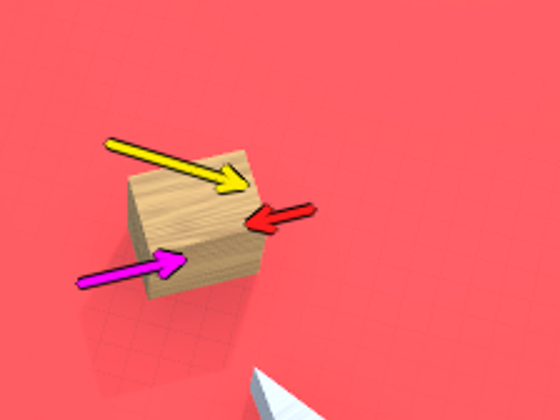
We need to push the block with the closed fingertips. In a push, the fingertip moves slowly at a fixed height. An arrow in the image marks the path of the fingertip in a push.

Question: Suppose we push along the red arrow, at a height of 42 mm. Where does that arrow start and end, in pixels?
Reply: From [310, 209] to [250, 223]

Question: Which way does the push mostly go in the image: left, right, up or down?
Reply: left

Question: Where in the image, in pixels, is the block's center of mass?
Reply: [195, 226]

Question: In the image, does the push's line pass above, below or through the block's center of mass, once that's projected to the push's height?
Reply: Below it

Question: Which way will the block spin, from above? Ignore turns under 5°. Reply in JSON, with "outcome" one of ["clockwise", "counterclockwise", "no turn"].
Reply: {"outcome": "clockwise"}
